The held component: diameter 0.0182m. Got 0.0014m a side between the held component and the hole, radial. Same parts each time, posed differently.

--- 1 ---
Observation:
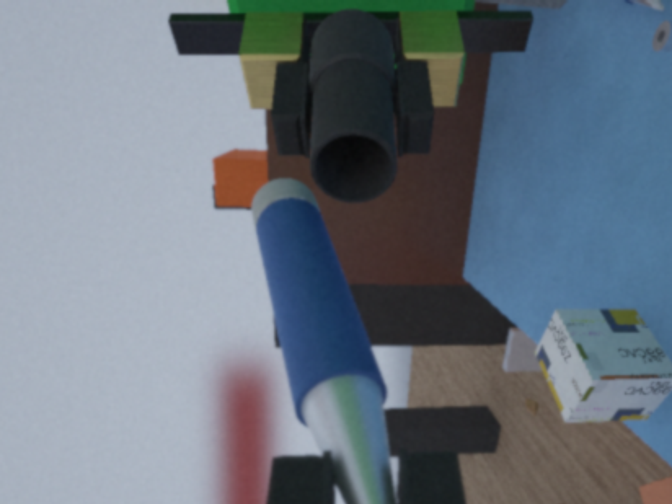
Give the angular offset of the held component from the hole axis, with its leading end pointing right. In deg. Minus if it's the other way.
-12

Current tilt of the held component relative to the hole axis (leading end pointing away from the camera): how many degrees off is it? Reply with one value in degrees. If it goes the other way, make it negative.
13

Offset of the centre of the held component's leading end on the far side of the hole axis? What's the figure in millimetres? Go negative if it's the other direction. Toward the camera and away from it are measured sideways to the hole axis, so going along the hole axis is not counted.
10.5
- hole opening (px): (353, 169)
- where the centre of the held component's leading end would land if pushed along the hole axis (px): (285, 195)

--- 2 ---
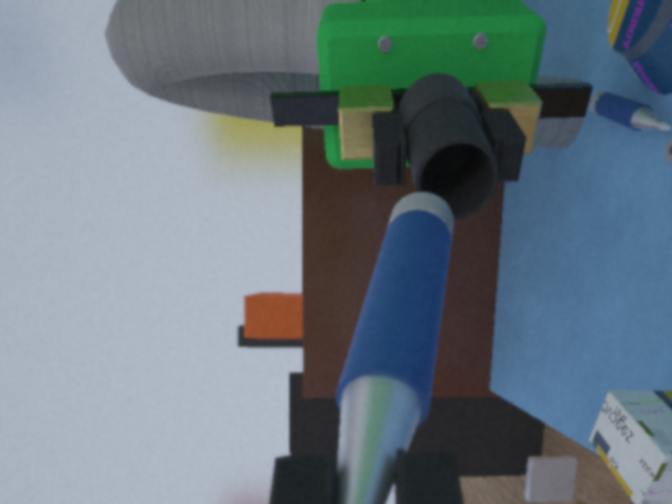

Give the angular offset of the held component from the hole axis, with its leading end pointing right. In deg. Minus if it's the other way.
11

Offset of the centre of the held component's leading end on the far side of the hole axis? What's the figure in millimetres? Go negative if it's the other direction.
6.1
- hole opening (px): (456, 181)
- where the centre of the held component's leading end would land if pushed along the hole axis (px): (420, 214)

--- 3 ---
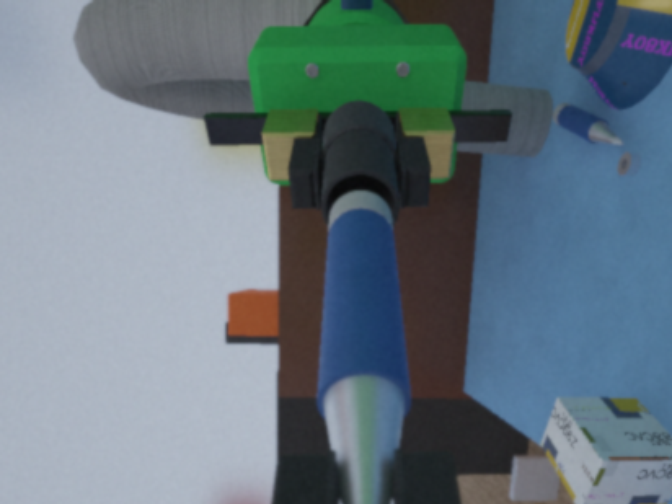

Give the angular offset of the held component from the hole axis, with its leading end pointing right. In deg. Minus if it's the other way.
0

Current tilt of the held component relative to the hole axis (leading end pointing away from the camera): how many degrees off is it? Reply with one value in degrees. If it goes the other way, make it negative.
0

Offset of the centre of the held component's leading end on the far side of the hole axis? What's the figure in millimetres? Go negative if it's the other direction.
0.0
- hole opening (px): (360, 208)
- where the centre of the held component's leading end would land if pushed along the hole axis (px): (360, 208)

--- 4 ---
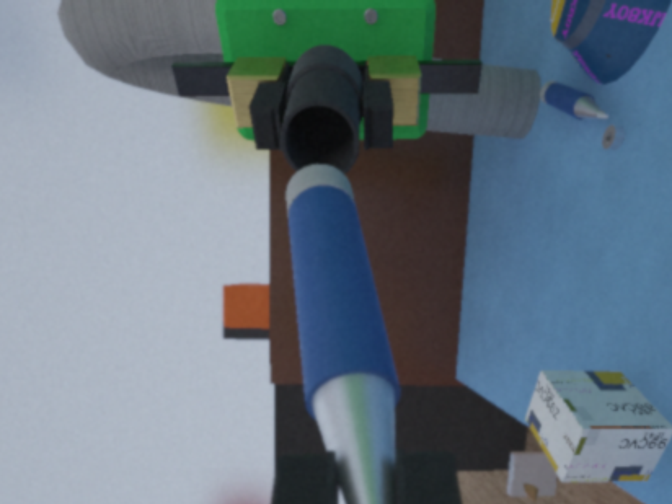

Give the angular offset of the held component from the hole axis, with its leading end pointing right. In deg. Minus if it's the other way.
-8

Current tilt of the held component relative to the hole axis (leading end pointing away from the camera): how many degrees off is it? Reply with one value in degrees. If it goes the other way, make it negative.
-4

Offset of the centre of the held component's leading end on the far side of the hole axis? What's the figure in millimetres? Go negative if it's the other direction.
5.5
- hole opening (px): (320, 143)
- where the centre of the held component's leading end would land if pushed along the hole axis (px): (322, 162)

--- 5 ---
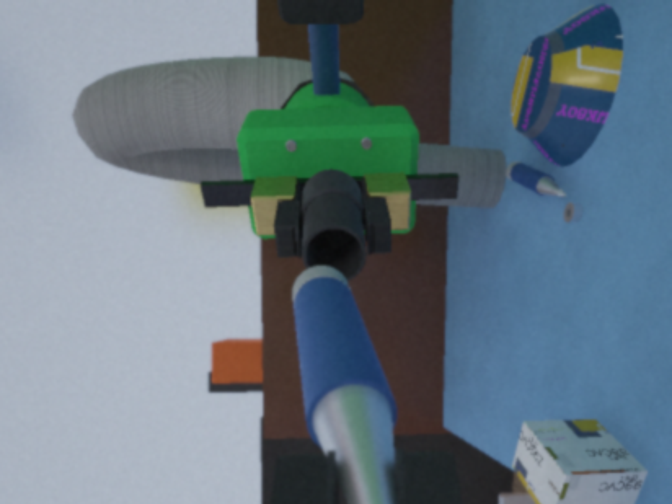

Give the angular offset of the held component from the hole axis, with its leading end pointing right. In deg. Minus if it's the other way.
-5

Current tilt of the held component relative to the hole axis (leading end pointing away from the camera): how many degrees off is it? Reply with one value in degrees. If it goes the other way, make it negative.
11

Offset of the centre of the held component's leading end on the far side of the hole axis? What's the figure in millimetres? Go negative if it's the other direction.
-1.9
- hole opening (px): (334, 256)
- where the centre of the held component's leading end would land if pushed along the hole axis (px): (321, 251)

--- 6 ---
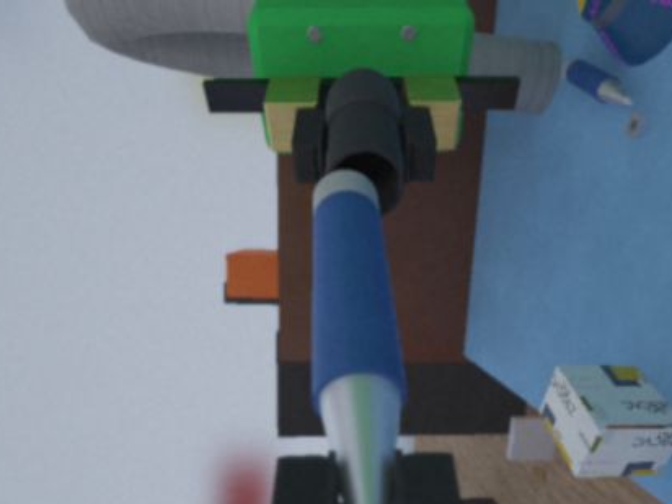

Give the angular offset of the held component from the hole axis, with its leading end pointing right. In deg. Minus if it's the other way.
-3

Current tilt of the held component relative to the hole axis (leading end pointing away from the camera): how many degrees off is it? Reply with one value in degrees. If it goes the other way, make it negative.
0

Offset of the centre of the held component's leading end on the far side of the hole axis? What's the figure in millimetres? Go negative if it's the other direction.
-1.7
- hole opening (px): (365, 186)
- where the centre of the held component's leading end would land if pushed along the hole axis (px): (345, 180)

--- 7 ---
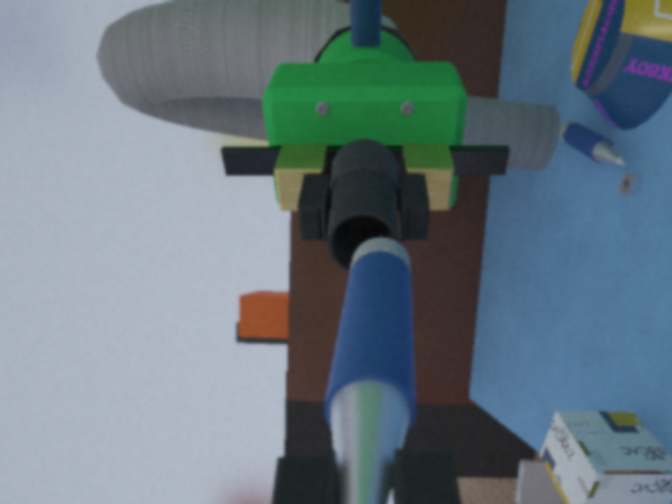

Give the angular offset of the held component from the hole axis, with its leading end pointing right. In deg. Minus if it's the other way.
3

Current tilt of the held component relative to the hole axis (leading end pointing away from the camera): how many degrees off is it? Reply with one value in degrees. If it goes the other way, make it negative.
10

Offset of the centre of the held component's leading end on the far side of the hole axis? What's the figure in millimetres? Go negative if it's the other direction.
0.3
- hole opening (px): (363, 245)
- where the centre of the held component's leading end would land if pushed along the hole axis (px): (380, 246)

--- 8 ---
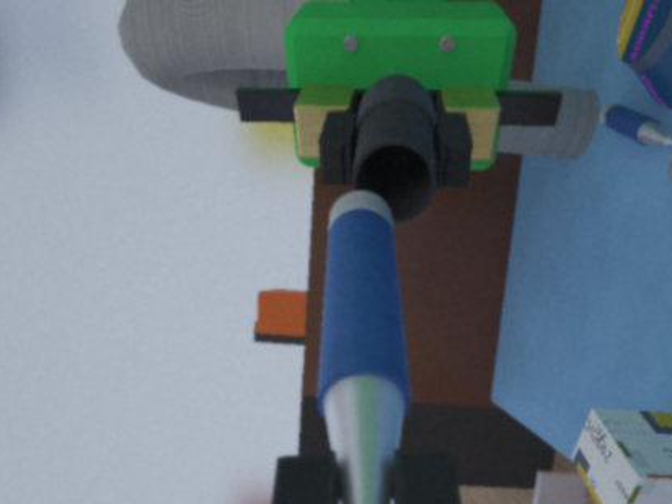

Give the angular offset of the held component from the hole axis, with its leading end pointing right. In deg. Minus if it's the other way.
-4

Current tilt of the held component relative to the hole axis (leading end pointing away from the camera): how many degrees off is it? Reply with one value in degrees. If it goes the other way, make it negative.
0

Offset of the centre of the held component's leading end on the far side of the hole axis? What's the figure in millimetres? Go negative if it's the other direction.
11.0
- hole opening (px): (394, 183)
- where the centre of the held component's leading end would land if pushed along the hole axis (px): (360, 218)
